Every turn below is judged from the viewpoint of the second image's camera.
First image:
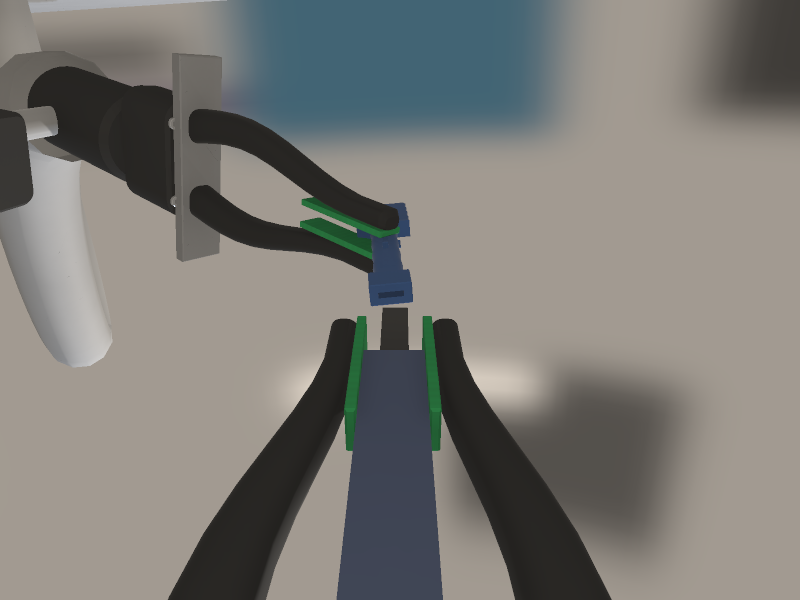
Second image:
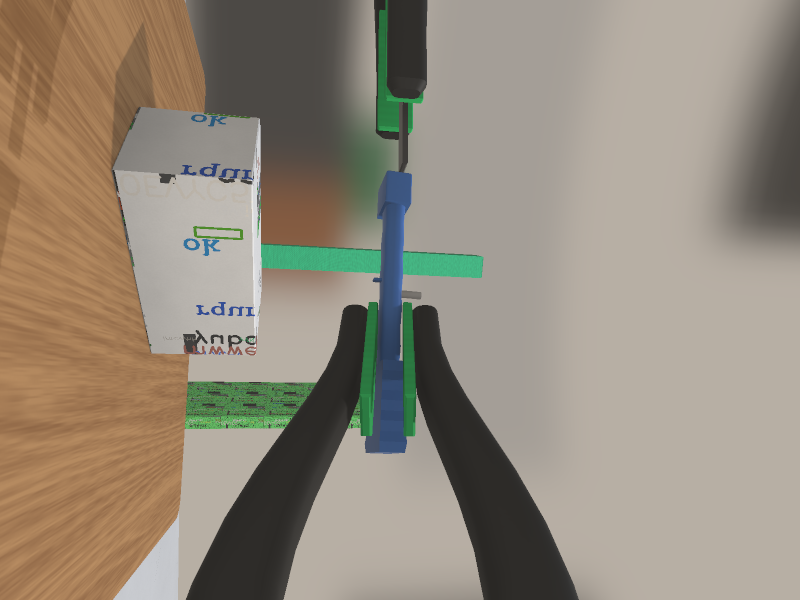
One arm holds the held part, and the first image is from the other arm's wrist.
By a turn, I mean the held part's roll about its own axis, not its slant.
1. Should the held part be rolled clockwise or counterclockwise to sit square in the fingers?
Counterclockwise
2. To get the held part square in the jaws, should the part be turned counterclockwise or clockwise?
Counterclockwise
